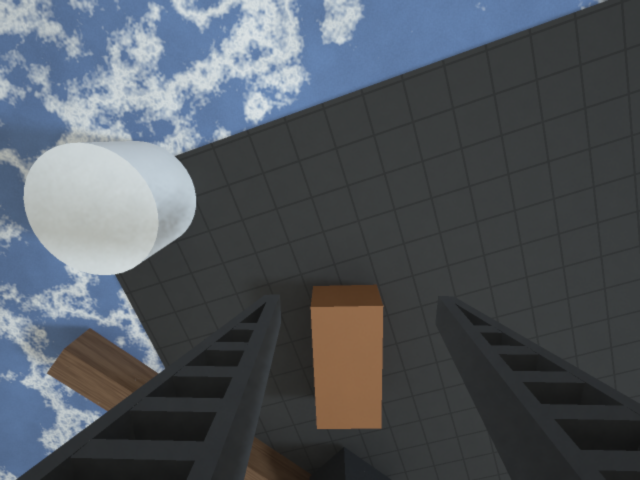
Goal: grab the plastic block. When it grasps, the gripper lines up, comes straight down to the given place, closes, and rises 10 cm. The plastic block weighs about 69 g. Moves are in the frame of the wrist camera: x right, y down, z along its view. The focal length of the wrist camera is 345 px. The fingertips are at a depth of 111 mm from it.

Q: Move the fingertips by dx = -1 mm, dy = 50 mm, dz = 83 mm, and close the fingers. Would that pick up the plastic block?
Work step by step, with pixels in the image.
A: Open fingertips: (296, 366) and (385, 368)
Their height above the table: 21 mm
Way in: clear.
The fingers overlap it by 5 mm from their tips.
Width at the pads: 37 mm
Once gripped, the pads press on it head-on.
Weight: about 69 g
Center of mass: (346, 356), 1 mm horizontally from the middle of where it's gripped
The pads can hold that.
Answer: Yes

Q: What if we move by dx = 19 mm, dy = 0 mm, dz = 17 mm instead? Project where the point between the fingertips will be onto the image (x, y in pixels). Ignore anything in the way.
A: (404, 300)

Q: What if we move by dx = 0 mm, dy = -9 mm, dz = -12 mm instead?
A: (362, 287)
